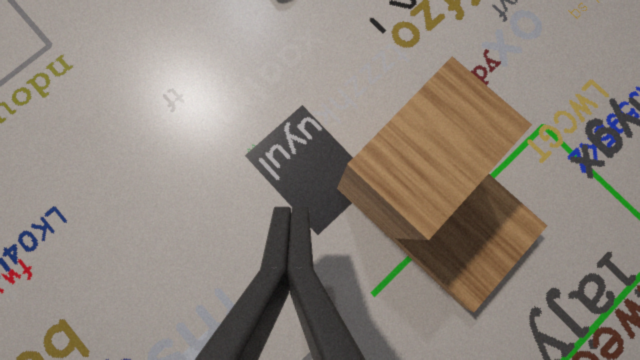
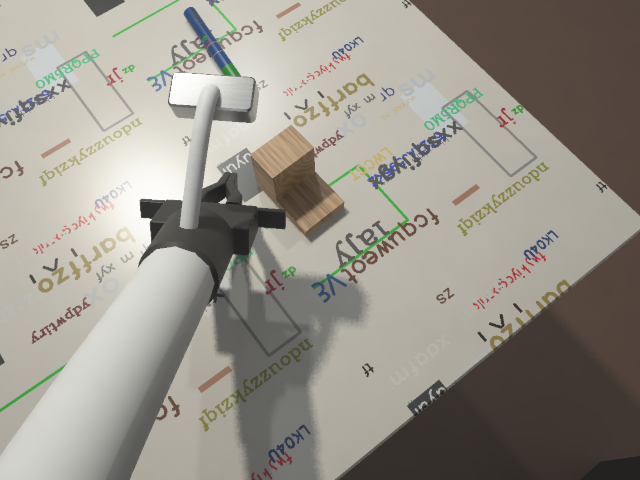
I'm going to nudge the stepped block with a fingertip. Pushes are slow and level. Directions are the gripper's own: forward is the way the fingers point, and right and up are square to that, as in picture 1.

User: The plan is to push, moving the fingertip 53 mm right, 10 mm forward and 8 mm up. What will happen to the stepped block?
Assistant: It slides along with almost no turn.

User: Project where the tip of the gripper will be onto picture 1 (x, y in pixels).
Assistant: [426, 187]
